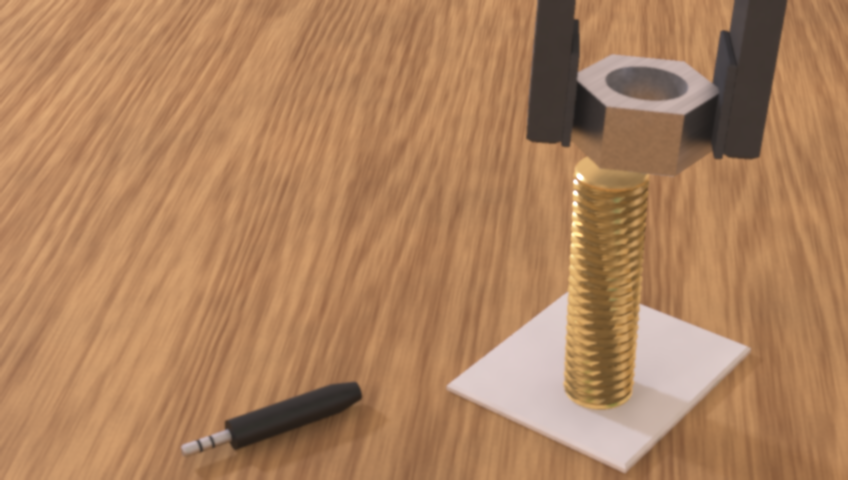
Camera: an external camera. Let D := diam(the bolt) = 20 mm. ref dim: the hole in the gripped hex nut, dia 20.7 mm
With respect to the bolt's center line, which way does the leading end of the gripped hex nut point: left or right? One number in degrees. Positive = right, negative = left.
-3
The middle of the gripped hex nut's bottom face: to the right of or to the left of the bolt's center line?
Right
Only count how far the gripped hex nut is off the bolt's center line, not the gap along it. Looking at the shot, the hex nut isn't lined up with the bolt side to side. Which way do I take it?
Left
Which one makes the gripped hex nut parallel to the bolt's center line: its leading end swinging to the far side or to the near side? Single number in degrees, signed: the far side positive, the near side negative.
1
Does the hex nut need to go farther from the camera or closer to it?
Farther from the camera, by 1.1 mm.
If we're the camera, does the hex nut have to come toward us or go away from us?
away from us
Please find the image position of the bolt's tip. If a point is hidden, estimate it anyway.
(612, 169)
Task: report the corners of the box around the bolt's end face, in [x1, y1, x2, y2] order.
[576, 152, 647, 186]
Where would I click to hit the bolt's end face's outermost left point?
(576, 167)
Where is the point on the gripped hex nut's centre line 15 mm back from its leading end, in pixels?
(645, 90)
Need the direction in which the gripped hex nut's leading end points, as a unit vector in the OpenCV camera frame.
[-0.05, 0.86, 0.50]
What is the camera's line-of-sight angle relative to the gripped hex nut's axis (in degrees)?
64 degrees
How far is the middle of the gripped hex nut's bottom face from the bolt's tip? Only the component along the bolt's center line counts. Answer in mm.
8.2 mm
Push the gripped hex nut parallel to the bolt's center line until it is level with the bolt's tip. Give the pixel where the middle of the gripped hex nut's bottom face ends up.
(636, 172)
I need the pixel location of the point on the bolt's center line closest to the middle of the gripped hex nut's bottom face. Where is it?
(613, 140)
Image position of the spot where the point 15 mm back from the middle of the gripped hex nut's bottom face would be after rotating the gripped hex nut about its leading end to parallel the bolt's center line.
(642, 90)
